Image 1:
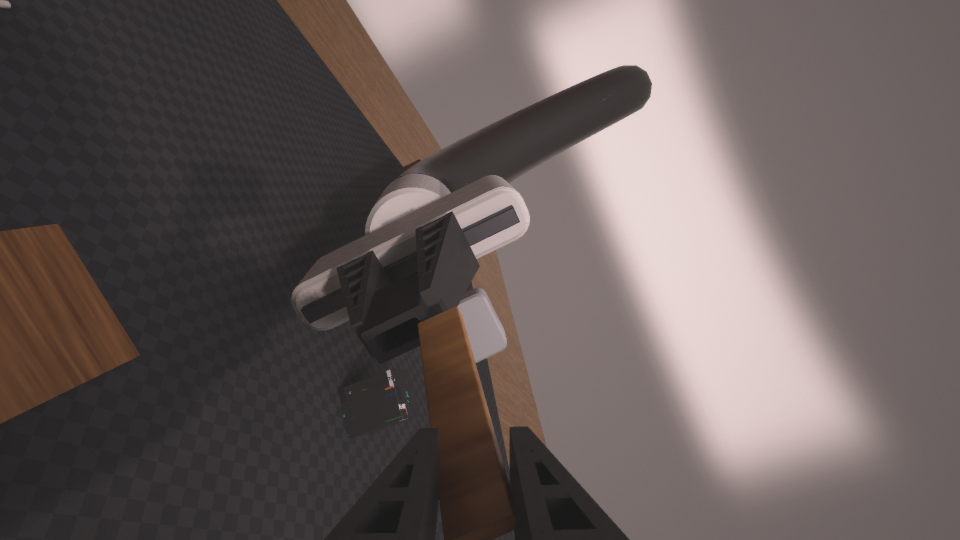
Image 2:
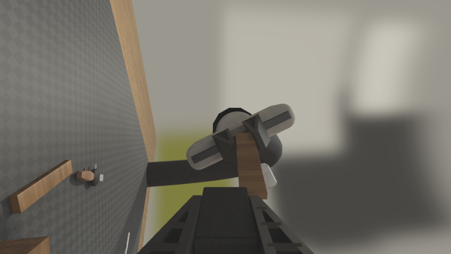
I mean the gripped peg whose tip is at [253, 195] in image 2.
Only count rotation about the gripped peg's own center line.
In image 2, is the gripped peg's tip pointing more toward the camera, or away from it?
Toward
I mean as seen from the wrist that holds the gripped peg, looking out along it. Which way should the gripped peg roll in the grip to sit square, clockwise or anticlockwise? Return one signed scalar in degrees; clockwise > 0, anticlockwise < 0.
22
